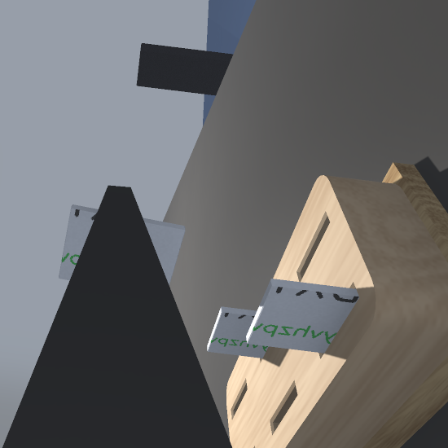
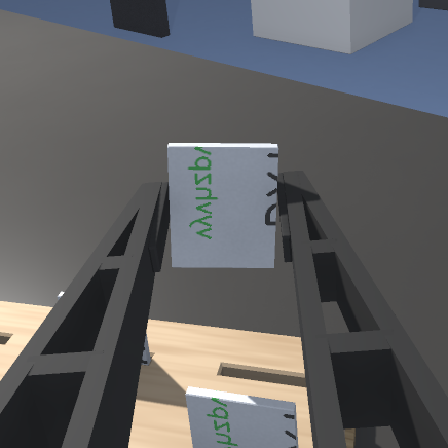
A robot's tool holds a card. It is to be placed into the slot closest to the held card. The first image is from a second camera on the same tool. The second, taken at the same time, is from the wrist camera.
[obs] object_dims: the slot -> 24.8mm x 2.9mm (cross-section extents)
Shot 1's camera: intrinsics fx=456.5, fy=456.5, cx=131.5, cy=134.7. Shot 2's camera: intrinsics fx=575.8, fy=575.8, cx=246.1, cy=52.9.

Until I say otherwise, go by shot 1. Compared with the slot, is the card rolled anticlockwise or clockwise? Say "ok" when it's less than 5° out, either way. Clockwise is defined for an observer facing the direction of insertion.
Anticlockwise

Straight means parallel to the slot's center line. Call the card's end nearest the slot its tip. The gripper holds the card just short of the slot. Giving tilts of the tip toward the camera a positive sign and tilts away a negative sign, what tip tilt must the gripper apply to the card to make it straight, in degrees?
+4°

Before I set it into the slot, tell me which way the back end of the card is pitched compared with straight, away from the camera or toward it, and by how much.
Toward the camera by 4°
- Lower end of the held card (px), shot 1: [175, 263]
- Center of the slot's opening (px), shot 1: [312, 248]
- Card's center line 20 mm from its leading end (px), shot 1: [106, 250]
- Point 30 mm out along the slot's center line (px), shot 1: [208, 236]
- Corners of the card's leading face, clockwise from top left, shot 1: [185, 225], [185, 230], [165, 298], [165, 293]
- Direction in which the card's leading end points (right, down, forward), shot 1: [0.98, 0.20, 0.05]
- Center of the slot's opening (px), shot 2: [266, 375]
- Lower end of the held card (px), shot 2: [223, 265]
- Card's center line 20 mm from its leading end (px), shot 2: [223, 192]
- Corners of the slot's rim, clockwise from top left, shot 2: [222, 364], [314, 377], [312, 386], [219, 373]
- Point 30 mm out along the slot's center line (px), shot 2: [258, 281]
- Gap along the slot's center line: 38.6 mm
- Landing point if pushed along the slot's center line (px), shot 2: [236, 389]
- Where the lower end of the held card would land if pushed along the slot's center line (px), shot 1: [309, 279]
